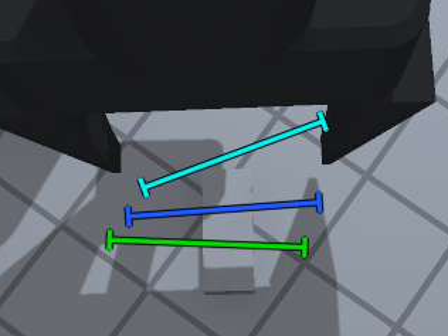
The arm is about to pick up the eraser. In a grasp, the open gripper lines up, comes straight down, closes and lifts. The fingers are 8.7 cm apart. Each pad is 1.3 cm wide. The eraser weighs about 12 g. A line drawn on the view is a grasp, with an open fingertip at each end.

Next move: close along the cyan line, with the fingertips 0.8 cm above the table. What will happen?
A finger catches its edge, and pushes it aside.
